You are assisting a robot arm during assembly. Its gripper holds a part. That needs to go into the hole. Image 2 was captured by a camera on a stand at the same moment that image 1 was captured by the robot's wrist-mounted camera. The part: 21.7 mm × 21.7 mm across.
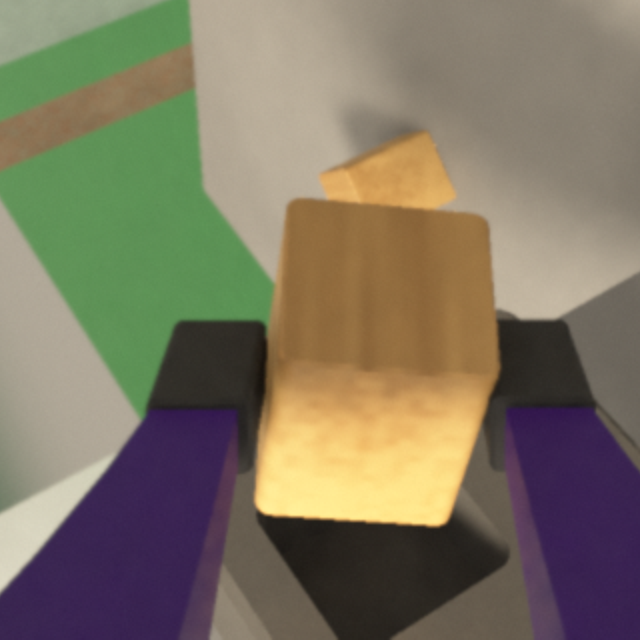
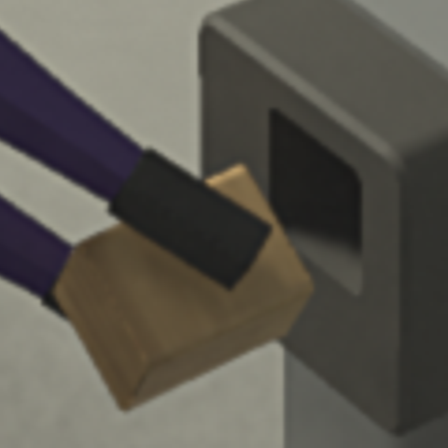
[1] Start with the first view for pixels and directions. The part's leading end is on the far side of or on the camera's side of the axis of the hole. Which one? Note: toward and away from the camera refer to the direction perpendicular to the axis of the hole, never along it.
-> Far side
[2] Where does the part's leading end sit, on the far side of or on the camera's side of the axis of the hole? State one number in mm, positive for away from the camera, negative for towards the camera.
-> +4.6
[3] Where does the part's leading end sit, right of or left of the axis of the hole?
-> Left
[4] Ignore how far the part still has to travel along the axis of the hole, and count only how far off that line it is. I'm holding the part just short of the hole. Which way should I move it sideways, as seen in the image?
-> Right.
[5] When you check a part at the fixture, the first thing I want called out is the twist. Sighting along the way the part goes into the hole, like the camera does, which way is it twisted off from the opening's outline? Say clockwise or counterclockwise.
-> clockwise
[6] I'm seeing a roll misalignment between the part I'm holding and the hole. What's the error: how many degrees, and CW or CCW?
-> 33.5° CW
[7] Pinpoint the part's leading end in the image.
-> [353, 436]
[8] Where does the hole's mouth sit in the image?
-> [382, 532]
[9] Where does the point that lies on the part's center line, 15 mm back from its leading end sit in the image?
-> [371, 360]
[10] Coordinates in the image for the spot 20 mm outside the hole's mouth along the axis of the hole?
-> [383, 438]
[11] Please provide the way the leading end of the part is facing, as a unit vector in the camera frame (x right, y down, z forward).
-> [-0.16, 0.69, 0.71]
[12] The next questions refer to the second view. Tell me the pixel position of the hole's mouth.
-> [314, 200]
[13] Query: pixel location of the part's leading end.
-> [265, 250]
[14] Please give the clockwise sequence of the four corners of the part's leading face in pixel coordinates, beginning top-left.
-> [243, 161], [317, 287], [285, 337], [214, 214]
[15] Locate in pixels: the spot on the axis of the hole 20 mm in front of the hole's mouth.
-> [205, 248]
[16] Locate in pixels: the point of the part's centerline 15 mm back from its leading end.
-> [178, 291]
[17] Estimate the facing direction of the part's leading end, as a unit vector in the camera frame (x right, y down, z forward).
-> [0.86, -0.39, 0.34]
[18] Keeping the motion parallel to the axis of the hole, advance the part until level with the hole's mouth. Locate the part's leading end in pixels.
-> [337, 217]
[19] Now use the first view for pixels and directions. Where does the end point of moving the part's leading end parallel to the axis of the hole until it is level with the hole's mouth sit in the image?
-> [354, 498]
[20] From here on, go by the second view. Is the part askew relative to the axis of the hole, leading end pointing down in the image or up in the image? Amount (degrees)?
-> 1.4° up
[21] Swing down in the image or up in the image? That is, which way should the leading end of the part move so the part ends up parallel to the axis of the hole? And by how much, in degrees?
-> 1.4° down
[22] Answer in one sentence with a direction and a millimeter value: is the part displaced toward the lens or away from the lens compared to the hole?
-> It is displaced 4.3 mm toward the lens.
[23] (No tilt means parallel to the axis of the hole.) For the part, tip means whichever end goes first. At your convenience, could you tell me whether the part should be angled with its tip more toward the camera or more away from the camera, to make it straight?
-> Away
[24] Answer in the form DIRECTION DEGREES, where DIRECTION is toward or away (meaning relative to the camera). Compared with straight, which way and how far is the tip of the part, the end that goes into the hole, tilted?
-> toward 7.8
